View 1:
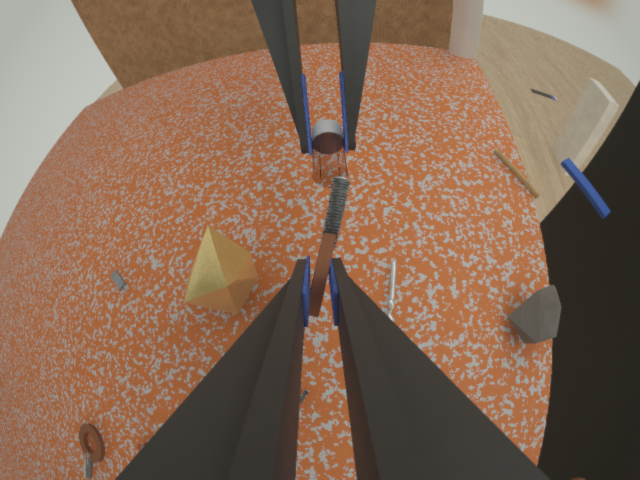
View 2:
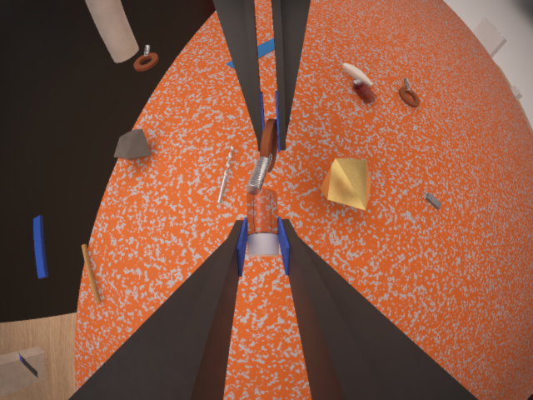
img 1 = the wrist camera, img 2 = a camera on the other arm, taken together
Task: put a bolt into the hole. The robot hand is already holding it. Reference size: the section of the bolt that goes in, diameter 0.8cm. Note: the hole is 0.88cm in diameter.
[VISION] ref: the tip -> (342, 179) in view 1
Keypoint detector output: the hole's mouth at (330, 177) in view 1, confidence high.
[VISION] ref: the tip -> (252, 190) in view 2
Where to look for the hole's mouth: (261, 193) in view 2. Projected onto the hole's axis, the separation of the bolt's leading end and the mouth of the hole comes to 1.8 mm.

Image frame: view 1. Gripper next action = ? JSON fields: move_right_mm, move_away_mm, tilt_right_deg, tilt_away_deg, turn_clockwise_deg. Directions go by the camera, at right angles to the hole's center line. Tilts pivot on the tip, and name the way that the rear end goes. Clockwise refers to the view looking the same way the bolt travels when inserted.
{"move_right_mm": -4.8, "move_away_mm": -0.1, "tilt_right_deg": 16, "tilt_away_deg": -23, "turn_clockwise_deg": 0}
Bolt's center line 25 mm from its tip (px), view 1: (330, 236)
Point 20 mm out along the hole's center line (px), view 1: (333, 216)
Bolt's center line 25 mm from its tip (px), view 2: (264, 160)
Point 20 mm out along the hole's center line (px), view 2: (261, 159)
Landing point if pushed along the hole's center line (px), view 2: (252, 193)
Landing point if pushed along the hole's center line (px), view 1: (341, 176)
